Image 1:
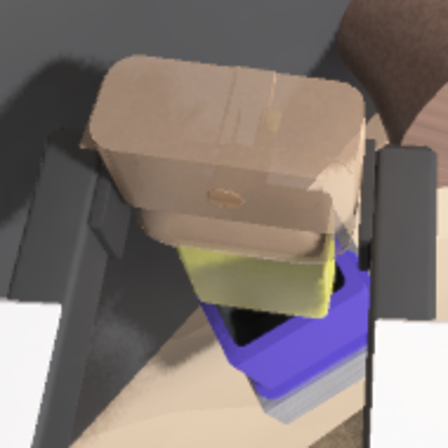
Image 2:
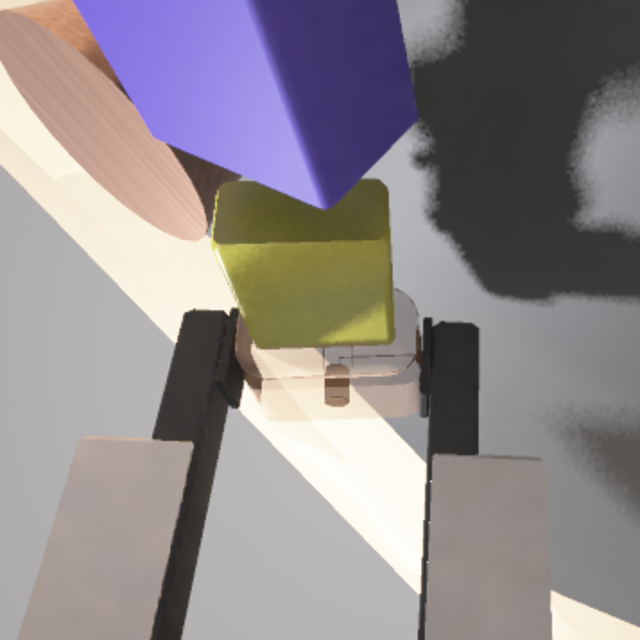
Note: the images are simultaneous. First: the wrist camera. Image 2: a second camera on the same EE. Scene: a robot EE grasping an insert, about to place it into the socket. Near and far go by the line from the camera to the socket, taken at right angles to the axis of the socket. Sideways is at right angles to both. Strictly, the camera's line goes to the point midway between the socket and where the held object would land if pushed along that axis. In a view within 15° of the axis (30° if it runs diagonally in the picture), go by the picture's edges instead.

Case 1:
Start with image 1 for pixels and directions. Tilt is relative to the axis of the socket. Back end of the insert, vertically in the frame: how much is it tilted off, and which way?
5°, up
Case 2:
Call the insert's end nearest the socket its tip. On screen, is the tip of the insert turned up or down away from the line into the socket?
down
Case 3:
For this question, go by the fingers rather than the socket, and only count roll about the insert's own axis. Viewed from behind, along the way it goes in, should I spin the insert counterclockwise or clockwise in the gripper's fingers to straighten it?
counterclockwise
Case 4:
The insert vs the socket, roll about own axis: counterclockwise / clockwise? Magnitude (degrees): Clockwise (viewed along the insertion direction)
37° clockwise
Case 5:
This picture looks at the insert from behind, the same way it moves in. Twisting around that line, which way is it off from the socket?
Clockwise.
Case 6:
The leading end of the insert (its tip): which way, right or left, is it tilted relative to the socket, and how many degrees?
Left, 10°
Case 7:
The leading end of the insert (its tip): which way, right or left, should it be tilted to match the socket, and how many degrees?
Right, 10°
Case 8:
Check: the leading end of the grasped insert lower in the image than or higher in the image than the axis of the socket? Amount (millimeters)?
1.9 mm lower
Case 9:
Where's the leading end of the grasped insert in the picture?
(267, 282)
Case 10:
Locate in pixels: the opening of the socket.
(279, 290)
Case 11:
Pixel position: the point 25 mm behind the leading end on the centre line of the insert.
(254, 224)
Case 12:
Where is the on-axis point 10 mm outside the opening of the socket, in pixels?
(266, 276)
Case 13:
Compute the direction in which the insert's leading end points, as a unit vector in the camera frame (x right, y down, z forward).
[-0.03, 0.47, 0.88]
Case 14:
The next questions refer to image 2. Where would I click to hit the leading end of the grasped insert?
(300, 210)
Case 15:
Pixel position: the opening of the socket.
(280, 125)
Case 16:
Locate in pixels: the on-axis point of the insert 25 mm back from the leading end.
(323, 307)
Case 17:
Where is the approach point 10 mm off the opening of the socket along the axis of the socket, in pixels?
(305, 187)
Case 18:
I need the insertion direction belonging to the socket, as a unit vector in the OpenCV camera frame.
[-0.14, -0.55, -0.82]
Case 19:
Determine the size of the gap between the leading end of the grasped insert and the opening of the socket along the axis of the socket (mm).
12.2
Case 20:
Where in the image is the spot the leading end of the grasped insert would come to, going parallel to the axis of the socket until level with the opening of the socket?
(270, 136)
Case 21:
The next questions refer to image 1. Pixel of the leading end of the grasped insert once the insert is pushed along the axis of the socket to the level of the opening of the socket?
(283, 300)
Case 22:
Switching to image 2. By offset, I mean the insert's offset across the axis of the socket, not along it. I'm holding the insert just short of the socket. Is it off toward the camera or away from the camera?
It's off toward the camera.
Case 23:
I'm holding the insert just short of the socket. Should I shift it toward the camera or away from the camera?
I should shift it away from the camera.
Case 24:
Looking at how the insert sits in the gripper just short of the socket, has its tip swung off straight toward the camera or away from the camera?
Its tip has swung 9° toward the camera.
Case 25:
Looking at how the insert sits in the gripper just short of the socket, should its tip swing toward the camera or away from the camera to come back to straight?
Its tip should swing 9° away from the camera.
